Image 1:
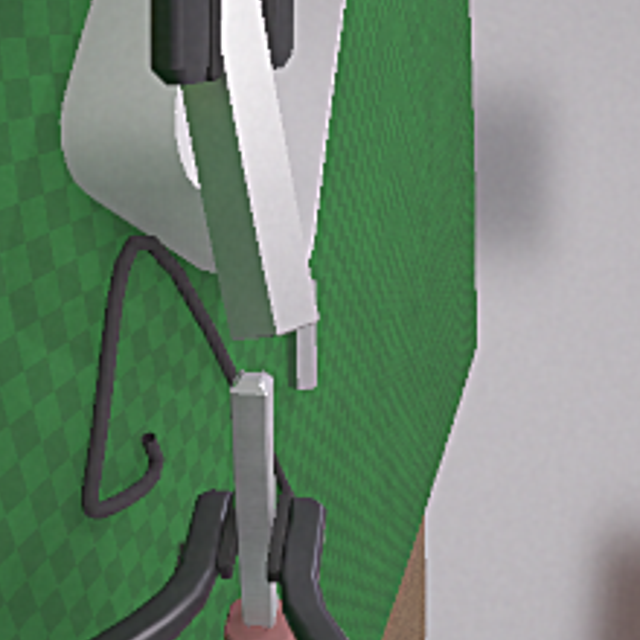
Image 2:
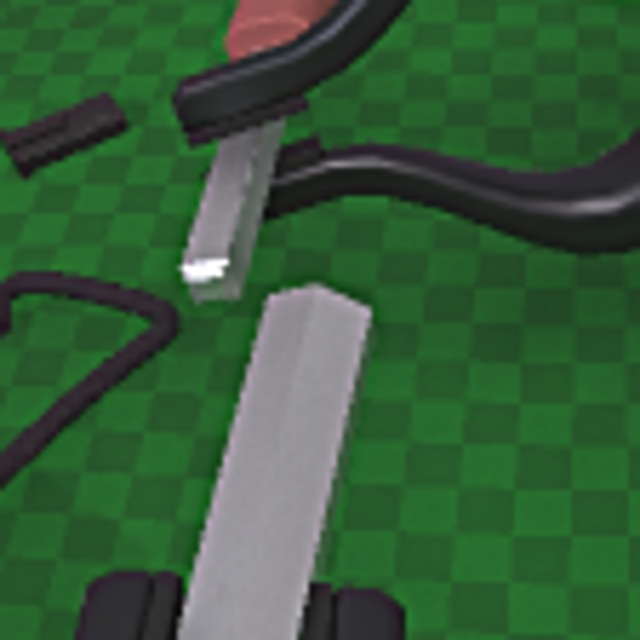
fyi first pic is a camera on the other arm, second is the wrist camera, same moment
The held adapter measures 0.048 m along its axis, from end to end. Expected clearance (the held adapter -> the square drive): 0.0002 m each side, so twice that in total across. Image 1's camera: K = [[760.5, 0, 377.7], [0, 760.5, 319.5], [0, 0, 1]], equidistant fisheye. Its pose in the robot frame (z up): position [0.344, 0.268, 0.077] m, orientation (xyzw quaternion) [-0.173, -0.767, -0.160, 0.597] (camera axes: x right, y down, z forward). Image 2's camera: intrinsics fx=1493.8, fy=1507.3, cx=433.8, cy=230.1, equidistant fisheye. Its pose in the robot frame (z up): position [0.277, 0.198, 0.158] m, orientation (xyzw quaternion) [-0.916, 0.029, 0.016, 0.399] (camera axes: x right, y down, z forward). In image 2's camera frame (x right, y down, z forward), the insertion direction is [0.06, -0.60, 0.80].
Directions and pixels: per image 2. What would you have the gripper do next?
Tilt the held adapter's tail end 2.3° right and 16.8° to the near side, pivoting on its leading end. Twist it 15.5° counterclockwise, as seen from its tail end. Move the held adapter 13.6 mm left and 15.1 mm to the far side. Then guide it straight on.
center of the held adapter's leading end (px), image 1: (273, 326)
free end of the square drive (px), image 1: (251, 376)
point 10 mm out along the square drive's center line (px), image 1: (250, 321)
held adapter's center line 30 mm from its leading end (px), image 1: (229, 98)
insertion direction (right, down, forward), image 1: [-0.06, 0.92, 0.39]
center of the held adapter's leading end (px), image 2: (322, 317)
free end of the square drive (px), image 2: (209, 289)
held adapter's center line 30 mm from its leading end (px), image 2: (261, 565)
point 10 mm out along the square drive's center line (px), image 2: (194, 342)
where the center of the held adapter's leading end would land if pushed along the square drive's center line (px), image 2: (339, 220)
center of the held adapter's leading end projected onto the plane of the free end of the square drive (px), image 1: (274, 442)
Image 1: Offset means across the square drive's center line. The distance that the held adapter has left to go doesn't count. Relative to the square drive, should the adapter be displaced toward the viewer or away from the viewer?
Away from the viewer
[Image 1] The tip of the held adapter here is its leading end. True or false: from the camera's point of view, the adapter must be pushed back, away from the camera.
True
